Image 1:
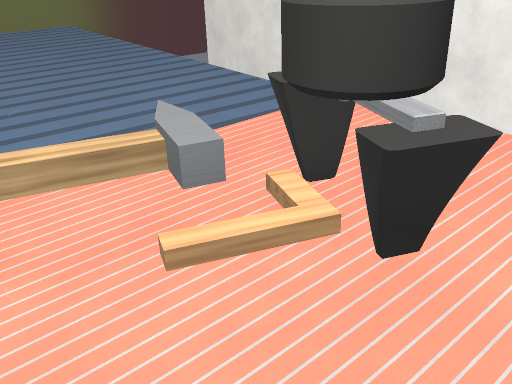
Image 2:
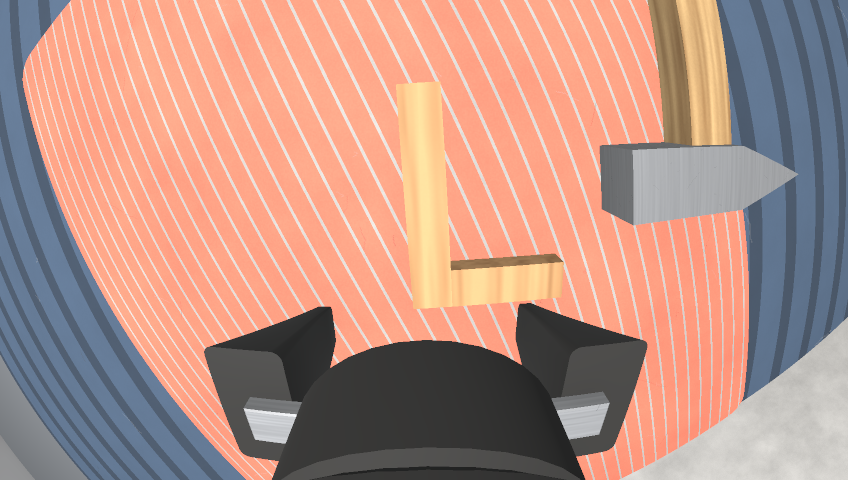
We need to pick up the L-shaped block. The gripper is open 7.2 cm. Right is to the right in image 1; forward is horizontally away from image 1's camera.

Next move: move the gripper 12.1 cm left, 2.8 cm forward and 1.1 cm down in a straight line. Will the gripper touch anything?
Yes.
